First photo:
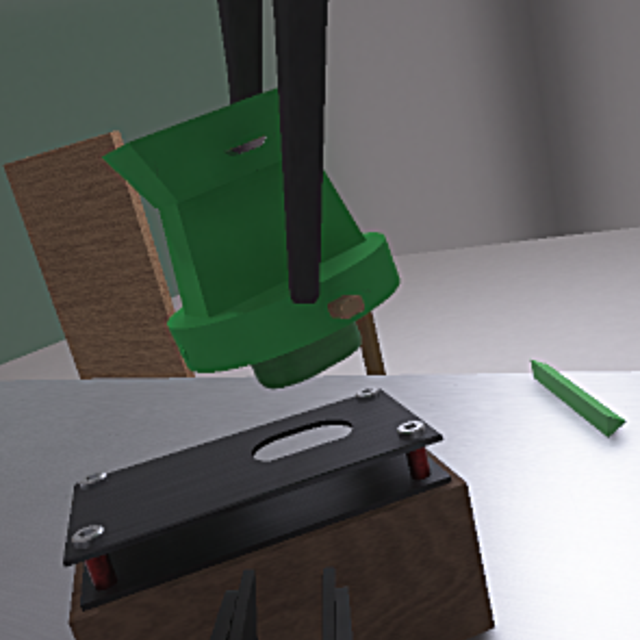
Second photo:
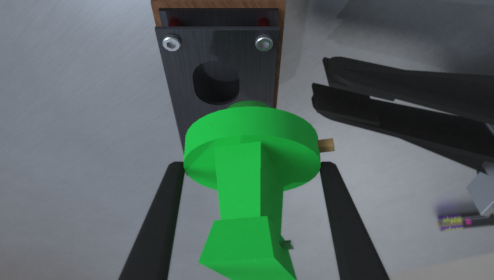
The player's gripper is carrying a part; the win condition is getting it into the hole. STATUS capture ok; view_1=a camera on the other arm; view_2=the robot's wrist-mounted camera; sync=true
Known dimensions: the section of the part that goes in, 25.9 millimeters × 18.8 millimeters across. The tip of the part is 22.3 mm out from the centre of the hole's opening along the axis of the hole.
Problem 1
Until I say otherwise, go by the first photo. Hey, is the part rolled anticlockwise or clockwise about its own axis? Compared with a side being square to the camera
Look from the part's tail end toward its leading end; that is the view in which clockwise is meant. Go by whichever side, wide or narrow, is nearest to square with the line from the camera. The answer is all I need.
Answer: anticlockwise
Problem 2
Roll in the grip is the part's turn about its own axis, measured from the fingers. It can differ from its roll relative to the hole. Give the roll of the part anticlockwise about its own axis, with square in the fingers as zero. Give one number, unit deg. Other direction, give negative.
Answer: 15
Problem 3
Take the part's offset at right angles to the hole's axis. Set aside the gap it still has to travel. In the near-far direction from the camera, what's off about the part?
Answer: It's too near the camera.
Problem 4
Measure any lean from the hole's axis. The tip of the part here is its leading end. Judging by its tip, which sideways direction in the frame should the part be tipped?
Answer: Left
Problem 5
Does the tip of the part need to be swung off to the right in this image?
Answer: No.
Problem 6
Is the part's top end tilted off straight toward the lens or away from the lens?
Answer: Toward the lens, 2 degrees.
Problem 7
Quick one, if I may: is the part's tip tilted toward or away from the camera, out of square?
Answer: Away
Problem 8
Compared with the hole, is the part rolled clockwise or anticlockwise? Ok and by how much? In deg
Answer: anticlockwise, 15 degrees
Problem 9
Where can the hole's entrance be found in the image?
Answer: (302, 439)
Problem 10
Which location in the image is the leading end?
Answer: (312, 363)
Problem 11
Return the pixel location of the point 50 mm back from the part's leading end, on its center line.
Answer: (221, 144)
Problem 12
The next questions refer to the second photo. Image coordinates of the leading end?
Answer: (251, 118)
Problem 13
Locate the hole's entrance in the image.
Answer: (216, 84)
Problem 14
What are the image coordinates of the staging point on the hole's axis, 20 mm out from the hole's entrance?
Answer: (214, 121)
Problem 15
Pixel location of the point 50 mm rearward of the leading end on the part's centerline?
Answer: (253, 253)
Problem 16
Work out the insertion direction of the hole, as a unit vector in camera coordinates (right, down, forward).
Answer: [0.00, -0.81, 0.59]
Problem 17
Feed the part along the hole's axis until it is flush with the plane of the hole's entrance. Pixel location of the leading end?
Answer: (251, 76)
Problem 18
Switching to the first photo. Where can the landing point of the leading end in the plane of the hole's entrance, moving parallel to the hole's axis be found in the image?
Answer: (334, 451)
